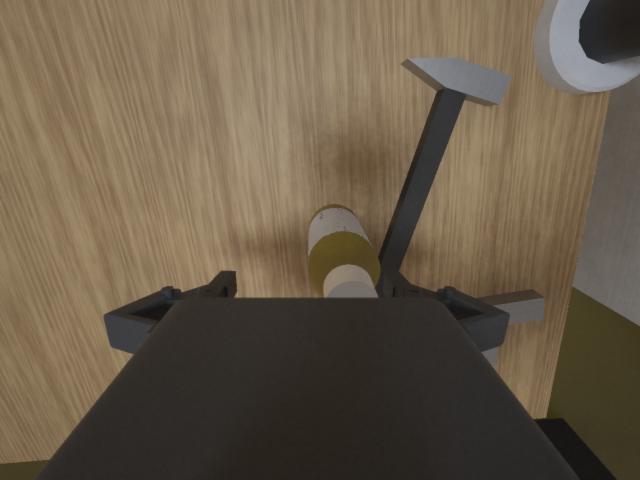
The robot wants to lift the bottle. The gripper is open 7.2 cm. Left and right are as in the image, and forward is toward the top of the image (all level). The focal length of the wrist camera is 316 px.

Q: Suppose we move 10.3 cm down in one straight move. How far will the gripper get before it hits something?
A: About 3.1 cm

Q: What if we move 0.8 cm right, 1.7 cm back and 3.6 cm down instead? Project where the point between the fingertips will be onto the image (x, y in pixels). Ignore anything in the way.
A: (324, 279)

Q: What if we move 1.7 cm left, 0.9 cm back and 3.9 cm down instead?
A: (283, 267)
